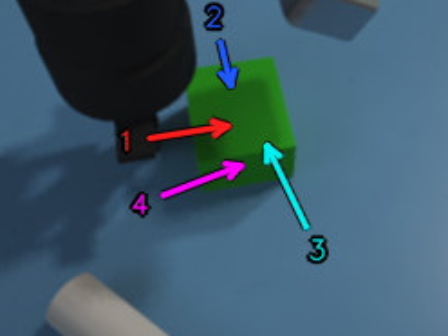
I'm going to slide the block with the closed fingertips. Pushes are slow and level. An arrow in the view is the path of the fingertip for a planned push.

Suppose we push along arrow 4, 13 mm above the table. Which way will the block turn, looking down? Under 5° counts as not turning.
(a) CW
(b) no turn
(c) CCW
c
